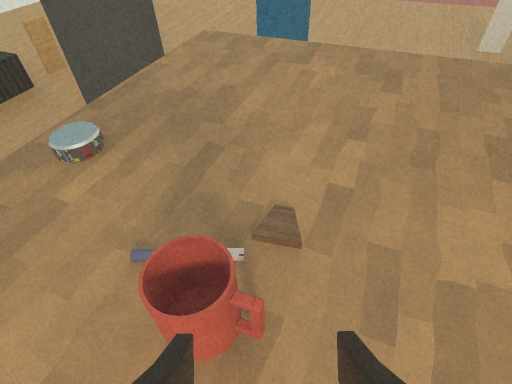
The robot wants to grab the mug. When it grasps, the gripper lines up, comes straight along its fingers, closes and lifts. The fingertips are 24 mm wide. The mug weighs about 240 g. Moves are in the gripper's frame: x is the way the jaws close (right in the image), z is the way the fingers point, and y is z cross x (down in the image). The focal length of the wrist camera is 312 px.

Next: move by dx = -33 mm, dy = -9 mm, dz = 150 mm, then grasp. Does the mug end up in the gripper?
Yes.
